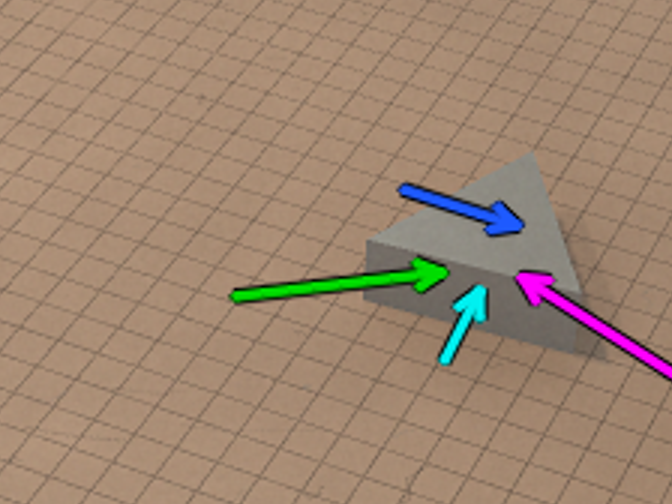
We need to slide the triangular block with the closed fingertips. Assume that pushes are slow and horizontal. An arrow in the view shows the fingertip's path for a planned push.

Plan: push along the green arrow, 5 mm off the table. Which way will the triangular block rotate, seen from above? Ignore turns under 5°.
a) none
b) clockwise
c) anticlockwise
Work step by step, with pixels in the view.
The push goes from (235, 296) to (441, 272).
In the view, it goes mostly right.
The center of mass is at (490, 256). Projected to the push's height, it's at (489, 270).
The push's line passes through the center of mass.
Pushing right, through the center of mass, slides it with almost no turn.
Answer: a
